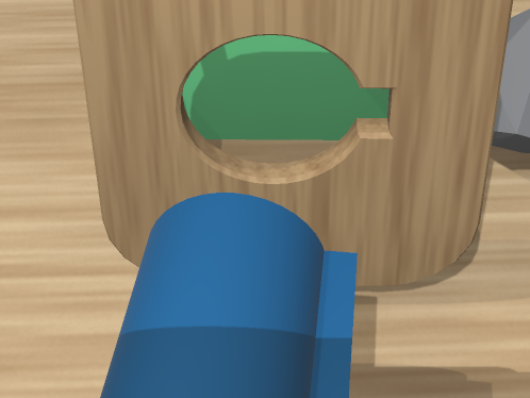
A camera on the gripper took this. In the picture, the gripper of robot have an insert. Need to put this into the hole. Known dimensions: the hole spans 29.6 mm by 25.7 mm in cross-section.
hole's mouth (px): (271, 112)
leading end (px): (236, 259)
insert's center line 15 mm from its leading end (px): (217, 354)
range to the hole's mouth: 13.9 cm
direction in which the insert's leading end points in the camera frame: [0.11, -0.53, 0.84]
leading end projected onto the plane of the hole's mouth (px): (242, 175)
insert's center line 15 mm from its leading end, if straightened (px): (230, 355)
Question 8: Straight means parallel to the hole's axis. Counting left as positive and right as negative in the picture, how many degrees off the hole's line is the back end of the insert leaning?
6°
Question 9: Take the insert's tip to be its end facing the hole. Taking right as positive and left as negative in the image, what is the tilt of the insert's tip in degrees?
6°
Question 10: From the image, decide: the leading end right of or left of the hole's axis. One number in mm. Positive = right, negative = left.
-3.8
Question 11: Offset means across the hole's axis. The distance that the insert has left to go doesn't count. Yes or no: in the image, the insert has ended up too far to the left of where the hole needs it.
Yes
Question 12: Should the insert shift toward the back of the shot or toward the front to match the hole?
Toward the front
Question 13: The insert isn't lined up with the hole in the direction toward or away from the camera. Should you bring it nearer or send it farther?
Nearer
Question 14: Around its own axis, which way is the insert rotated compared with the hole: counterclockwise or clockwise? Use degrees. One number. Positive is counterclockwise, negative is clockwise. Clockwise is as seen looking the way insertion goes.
0
